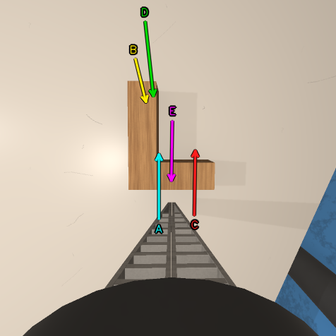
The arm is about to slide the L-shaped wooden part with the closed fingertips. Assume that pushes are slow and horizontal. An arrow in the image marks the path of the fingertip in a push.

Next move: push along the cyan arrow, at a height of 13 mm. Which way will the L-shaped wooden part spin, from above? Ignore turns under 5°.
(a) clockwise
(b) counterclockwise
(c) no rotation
c

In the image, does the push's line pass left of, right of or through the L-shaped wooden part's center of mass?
Through it

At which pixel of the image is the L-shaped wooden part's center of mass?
(159, 150)

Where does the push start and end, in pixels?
From (158, 218) to (158, 154)
